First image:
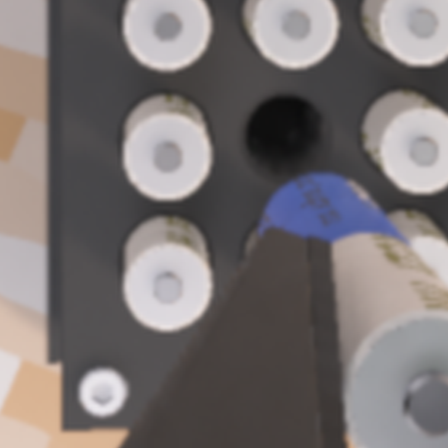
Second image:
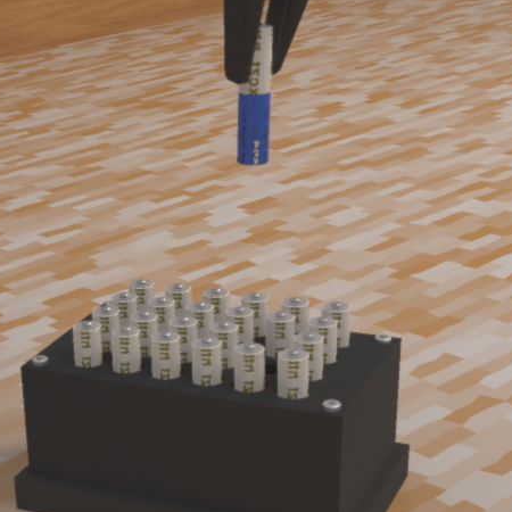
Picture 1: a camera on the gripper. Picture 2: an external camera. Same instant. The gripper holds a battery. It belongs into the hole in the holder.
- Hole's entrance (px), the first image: x=286, y=136
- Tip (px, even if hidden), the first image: x=319, y=234
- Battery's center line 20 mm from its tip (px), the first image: x=359, y=294
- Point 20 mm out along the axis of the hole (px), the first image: x=301, y=161
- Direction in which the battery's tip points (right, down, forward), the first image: [-0.14, 0.03, 0.99]
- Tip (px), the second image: x=252, y=162
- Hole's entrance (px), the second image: x=265, y=367
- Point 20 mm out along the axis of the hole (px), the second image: x=265, y=316
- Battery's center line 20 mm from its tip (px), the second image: x=254, y=101
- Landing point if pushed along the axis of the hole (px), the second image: x=251, y=370
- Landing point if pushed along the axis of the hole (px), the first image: x=255, y=110
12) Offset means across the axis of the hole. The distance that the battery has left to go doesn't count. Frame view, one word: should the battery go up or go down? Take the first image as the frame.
down
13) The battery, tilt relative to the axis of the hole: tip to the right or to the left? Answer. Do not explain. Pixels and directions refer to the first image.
Left
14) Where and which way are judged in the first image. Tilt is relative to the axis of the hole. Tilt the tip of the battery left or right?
Right
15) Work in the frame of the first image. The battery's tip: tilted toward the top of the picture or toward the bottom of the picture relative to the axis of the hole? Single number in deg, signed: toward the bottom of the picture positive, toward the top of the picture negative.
-1
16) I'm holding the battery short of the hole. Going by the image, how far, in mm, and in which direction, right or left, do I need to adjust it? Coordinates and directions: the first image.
4.1 mm, right
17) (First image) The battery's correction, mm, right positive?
4.1 mm
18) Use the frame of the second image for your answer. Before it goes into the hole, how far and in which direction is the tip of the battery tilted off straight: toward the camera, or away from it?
2° toward the camera
